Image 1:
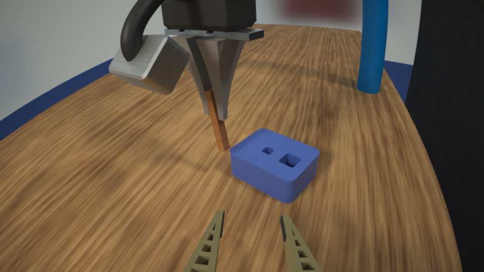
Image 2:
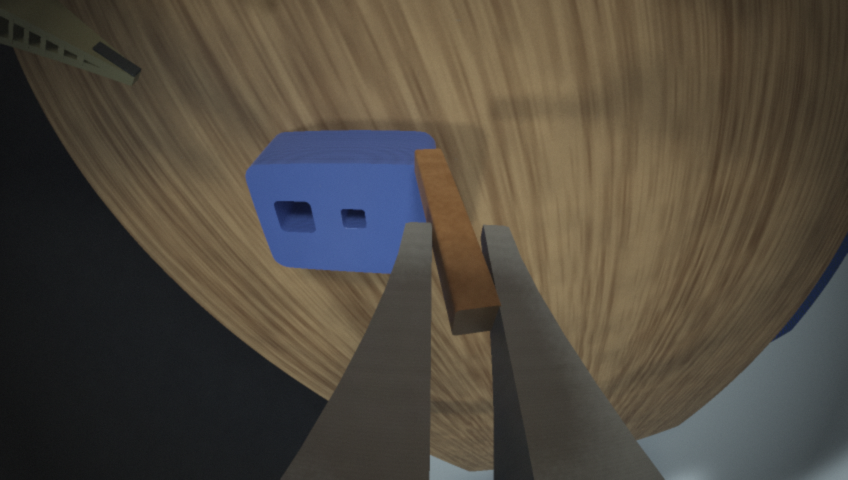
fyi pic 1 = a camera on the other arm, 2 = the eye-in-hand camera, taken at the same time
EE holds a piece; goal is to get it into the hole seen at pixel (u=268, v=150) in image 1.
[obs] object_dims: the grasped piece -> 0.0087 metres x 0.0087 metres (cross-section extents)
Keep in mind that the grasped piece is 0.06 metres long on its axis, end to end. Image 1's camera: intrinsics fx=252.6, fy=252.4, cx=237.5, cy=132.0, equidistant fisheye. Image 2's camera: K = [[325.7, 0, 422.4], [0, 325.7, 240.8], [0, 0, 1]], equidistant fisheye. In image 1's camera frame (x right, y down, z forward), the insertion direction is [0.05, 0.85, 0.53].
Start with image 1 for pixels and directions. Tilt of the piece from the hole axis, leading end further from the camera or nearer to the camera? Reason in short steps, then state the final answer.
Leading end at [224, 148]
50 mm back along its center line: [212, 100]
If it were straight, that would be at [219, 101]
The difference has a component of 2.6 px further from the camera
At about 0.49 px/mm, that's 2.6 / 0.49 = 5.3 mm
Its back end leans asin(5.3 / 50) = 6° that way, so its leading end points nearer to the camera
So: Nearer
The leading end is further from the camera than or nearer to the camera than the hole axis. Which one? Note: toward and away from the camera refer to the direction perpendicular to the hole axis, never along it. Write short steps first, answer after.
Image 1: leading end at [224, 148], hole at [268, 150]
Image 2: leading end at [427, 161], hole at [353, 219]
Let g be the gap along the axis, d the offset away from image 1's camera, and s the offset to the right in image 1
s ≈ -42.8 mm
In image 1 it looks 0.8 mm out along the axis: 0.81 g + 0.59 d + 0.06 s = 0.8
In image 2 it looks 17.0 mm across the axis (right is positive): 0.87 d - 0.49 s = 17.0
Solving: g = 7.5 mm, d = -4.6 mm
So: Nearer
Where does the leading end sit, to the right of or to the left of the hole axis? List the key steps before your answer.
Leading end at [224, 148], hole at [268, 150]
Gap along the axis ≈ 7.8 mm
Pushed straight in, it lands at [224, 155]
Its miss has a component of 43.6 px to the left
Scale that way ≈ 1.02 px/mm
Offset = 43.6 / 1.02 = 42.7 mm
So: Left
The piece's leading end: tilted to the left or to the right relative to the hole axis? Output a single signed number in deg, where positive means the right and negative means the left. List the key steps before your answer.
Leading end at [224, 148]
50 mm back along its center line: [212, 100]
If it were straight, that would be at [219, 101]
The difference has a component of 7.3 px to the left
At about 1.14 px/mm, that's 7.3 / 1.14 = 6.4 mm
Its back end leans asin(6.4 / 50) = 7° that way, so its leading end points to the right
So: +7
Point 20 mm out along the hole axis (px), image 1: [268, 133]
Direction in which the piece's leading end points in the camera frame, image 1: [0.18, 0.88, 0.43]
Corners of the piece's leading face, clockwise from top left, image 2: [414, 149], [442, 148], [440, 171], [414, 173]
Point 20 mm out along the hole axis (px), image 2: [343, 254]
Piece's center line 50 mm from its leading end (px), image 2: [464, 281]
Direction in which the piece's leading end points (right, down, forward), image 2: [-0.14, -0.68, 0.72]
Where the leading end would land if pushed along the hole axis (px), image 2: [428, 150]
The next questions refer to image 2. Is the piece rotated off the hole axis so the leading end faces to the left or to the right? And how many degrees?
Left, 9 degrees
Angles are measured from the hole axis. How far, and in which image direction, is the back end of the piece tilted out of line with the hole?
9° to the right
